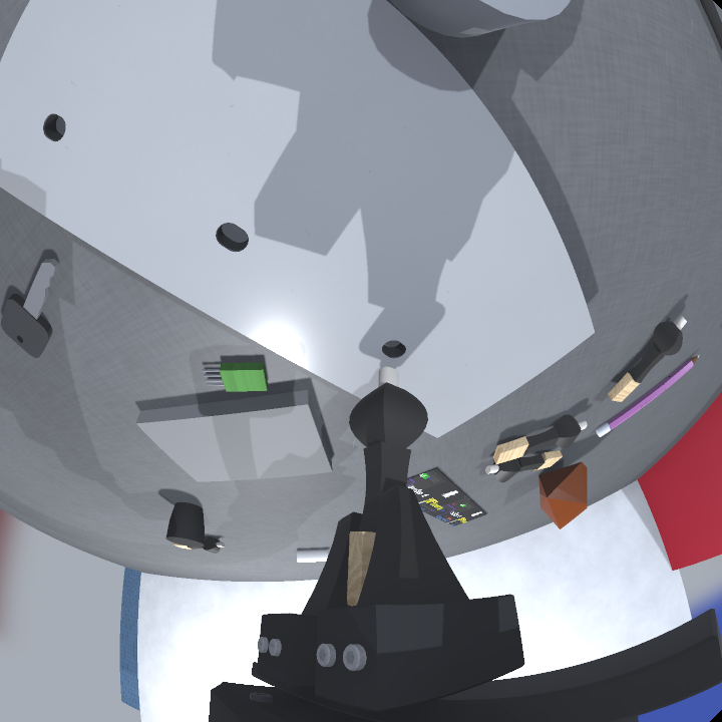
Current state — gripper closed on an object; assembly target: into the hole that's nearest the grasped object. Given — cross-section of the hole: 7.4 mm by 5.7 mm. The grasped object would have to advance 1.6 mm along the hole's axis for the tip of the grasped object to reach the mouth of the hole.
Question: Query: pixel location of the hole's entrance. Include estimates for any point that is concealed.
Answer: (394, 349)
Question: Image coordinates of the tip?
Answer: (388, 371)
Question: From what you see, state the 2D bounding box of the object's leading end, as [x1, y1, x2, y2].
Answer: [378, 366, 398, 376]
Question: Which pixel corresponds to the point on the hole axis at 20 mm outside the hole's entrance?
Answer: (409, 403)
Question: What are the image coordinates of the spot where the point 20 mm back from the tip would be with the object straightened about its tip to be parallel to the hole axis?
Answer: (402, 426)
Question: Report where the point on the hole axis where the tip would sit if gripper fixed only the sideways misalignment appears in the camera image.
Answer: (395, 353)
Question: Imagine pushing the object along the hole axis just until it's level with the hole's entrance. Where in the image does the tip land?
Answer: (387, 367)
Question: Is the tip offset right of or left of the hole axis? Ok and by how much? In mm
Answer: 3 mm left
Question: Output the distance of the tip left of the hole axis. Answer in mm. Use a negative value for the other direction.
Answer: 3
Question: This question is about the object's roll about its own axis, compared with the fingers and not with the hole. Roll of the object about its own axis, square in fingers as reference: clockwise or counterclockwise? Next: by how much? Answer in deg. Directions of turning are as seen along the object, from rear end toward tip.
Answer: 0.3° clockwise
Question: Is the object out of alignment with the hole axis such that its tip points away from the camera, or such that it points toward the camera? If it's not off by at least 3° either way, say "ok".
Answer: toward
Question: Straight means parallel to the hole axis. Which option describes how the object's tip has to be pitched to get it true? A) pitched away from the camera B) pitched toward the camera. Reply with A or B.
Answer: A
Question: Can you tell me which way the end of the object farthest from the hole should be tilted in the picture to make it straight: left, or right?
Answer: Right
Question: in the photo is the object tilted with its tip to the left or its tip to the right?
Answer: right
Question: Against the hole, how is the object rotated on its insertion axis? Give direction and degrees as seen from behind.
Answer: Anticlockwise 10.9°
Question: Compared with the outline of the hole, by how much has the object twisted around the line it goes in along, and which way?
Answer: Anticlockwise, 10.9°.
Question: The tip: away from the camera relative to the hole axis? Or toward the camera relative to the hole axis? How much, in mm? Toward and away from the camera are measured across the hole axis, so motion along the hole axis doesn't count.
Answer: 7 mm away
